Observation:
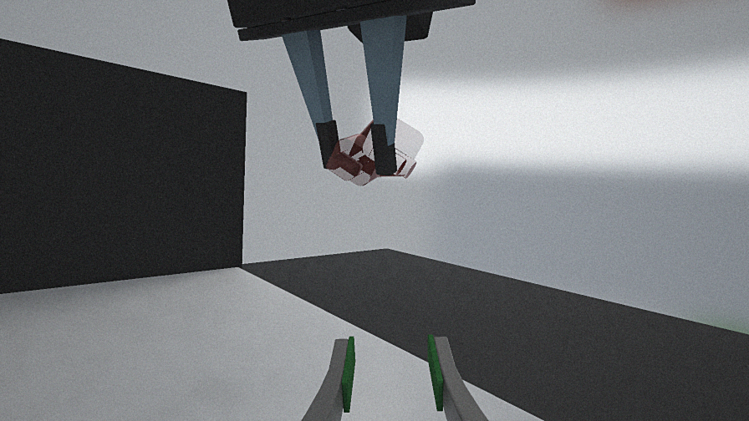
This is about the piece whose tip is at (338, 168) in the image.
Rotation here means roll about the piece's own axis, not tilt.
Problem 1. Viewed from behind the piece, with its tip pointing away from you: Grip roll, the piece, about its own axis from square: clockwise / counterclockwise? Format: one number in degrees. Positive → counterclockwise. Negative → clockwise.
30

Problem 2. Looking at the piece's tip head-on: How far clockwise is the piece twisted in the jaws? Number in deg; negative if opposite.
30

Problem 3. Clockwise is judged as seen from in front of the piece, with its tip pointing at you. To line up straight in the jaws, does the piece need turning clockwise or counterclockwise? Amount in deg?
counterclockwise, 30°
